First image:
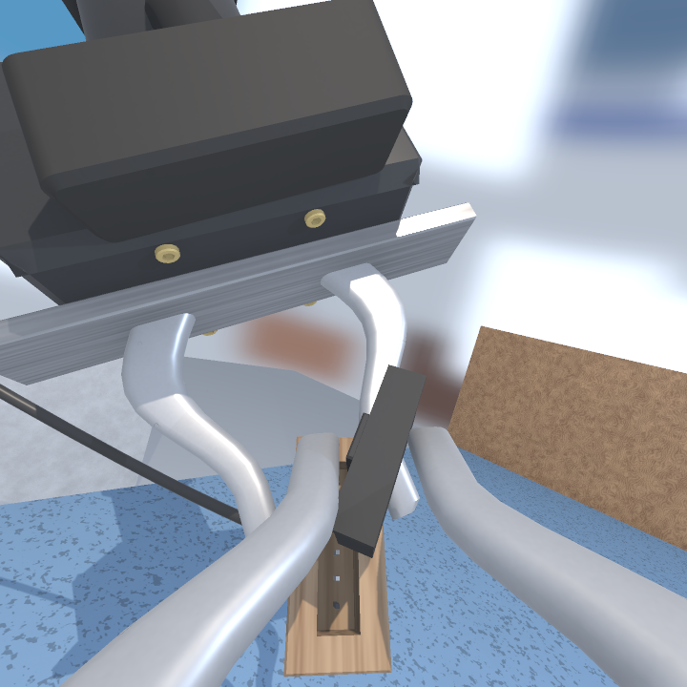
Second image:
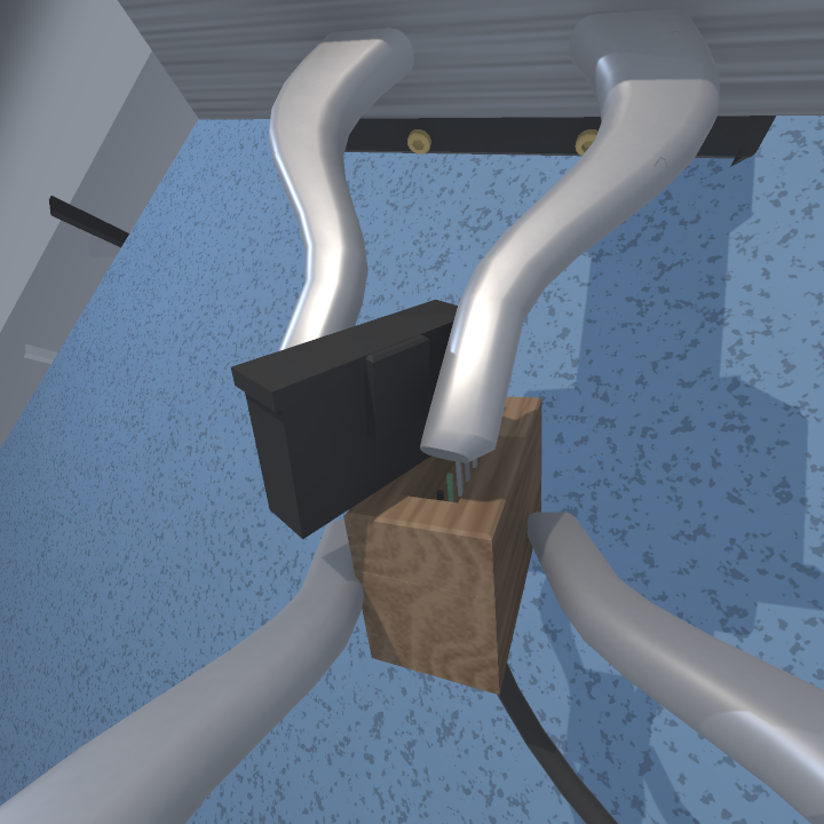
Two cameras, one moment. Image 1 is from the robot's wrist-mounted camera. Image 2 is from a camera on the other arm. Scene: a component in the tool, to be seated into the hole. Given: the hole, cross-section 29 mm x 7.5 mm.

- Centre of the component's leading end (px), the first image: (379, 477)
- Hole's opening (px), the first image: (338, 539)
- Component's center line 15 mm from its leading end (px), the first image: (381, 451)
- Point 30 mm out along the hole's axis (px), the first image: (363, 521)
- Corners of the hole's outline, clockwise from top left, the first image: (320, 460), (355, 461), (360, 635), (316, 636)
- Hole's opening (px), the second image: (461, 443)
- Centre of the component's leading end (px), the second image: (377, 469)
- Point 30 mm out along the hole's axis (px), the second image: (445, 223)
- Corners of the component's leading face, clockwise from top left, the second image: (269, 511), (429, 419), (463, 436), (303, 541)
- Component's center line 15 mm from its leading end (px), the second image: (373, 366)
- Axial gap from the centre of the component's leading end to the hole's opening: 1.1 mm
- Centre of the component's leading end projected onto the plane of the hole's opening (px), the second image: (378, 476)
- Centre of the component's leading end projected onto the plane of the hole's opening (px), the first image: (378, 478)
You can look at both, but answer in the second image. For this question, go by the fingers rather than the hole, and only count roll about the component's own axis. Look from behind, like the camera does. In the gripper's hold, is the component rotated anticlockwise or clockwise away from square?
It's rotated clockwise by 24 degrees.
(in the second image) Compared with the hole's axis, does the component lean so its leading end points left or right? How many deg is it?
Left, 6°
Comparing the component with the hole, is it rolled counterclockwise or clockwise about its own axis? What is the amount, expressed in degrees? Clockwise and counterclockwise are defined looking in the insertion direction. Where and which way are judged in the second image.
Clockwise, 22°
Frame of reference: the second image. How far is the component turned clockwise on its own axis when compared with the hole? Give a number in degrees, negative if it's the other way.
22
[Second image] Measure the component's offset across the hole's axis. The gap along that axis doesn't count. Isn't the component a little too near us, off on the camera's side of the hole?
Yes
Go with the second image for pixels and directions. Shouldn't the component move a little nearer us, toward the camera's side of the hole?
No
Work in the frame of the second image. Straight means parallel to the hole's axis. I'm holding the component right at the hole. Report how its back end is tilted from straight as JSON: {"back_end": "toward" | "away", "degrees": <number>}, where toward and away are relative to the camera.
{"back_end": "toward", "degrees": 9}
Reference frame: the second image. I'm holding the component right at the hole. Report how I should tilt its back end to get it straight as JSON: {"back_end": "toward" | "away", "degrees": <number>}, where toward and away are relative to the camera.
{"back_end": "away", "degrees": 9}
